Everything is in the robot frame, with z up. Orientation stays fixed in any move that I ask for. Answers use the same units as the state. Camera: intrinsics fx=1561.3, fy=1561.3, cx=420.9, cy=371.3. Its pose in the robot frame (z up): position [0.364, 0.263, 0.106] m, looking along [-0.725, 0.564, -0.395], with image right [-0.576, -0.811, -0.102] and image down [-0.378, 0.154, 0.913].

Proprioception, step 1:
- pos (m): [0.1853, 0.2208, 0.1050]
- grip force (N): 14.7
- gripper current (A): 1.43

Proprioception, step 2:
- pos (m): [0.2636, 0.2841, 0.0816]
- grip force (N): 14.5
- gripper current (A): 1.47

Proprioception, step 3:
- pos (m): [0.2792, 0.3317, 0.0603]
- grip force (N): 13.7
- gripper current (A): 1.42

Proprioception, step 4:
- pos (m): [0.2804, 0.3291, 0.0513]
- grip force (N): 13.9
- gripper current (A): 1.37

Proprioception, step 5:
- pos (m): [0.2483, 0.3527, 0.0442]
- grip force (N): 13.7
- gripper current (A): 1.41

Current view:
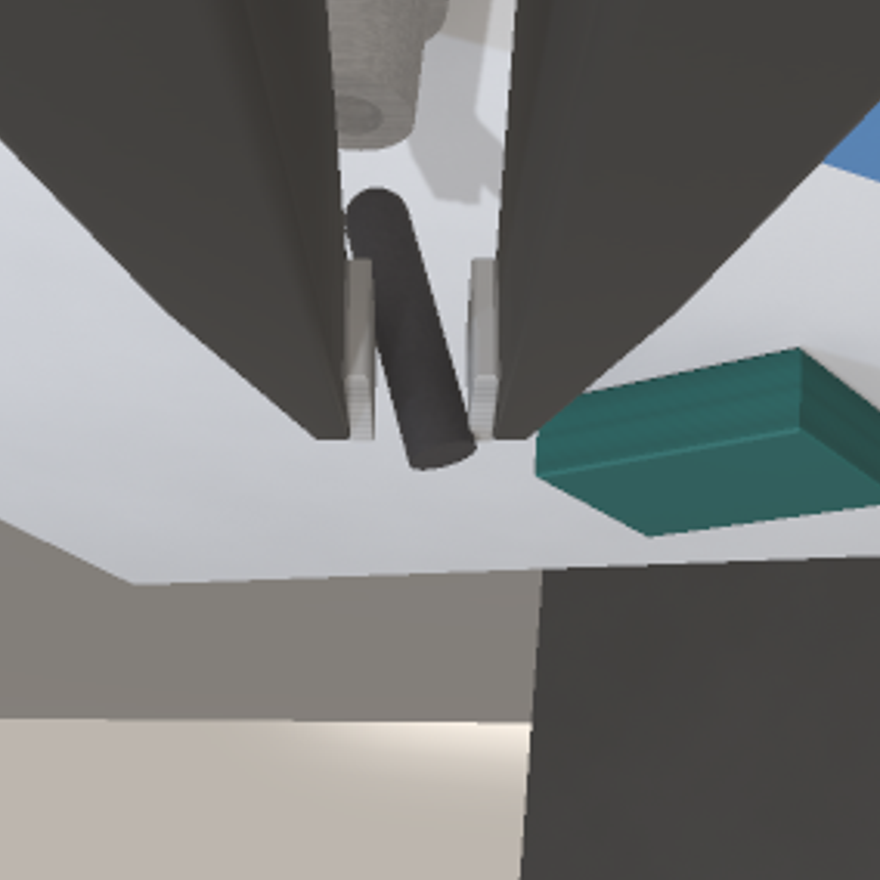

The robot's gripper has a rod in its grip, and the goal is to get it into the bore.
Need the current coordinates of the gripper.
[0.2483, 0.3527, 0.0442]

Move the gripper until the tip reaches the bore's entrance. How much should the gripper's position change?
[0.0058, -0.0008, -0.0060]

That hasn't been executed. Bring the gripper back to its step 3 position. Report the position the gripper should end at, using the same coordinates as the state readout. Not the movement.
[0.2792, 0.3317, 0.0603]
